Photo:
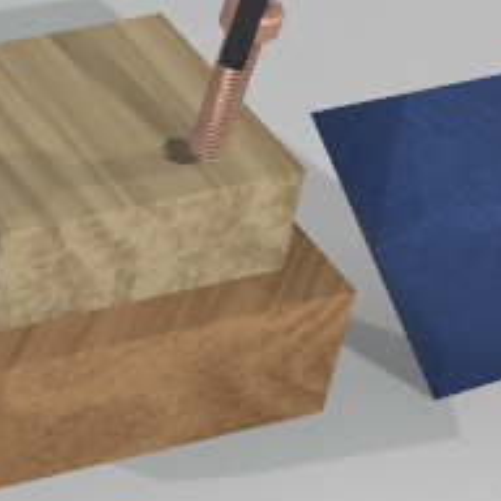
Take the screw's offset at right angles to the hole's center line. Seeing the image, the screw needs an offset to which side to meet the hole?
The left
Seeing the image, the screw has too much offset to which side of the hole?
The right
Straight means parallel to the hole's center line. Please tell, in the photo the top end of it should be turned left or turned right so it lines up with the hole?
left
